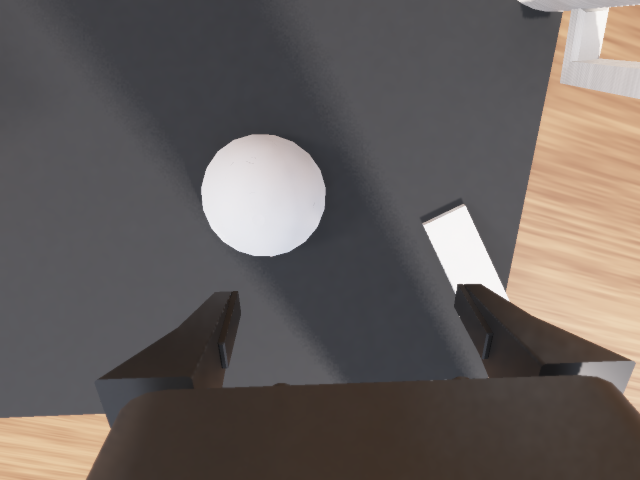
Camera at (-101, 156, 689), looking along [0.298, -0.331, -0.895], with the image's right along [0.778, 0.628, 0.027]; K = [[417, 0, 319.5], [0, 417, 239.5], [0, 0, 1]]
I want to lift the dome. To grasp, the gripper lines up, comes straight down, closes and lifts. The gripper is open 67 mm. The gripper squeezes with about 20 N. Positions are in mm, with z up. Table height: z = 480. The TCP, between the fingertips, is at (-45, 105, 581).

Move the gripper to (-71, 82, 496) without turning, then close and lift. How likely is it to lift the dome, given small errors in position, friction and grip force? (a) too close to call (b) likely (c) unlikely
a

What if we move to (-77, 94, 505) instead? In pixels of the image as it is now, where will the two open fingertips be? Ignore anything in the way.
(194, 187) and (339, 183)
